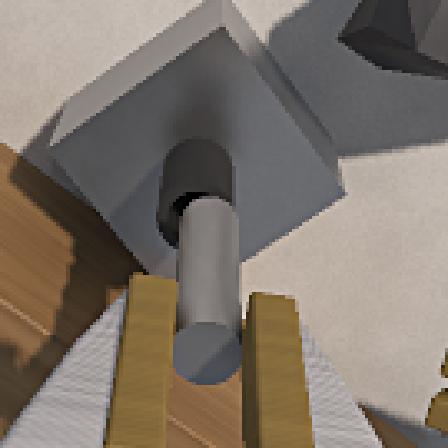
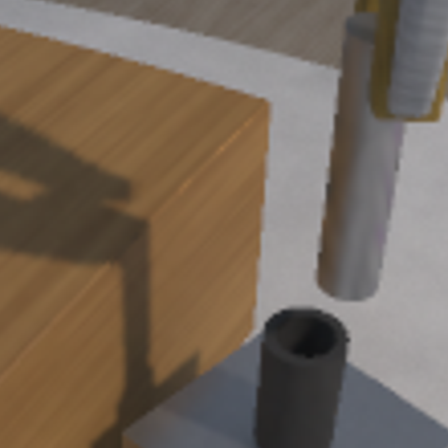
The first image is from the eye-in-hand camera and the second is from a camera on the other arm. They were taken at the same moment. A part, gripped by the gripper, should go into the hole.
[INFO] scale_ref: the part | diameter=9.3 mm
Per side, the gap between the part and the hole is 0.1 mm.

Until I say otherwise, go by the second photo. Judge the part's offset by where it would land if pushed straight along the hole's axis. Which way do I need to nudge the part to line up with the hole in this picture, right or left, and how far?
Left, 4.9 mm

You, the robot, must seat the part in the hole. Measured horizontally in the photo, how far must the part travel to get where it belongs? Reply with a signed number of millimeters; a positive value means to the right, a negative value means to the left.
-4.9 mm

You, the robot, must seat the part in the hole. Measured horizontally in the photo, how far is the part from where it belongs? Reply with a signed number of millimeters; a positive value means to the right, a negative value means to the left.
+4.9 mm
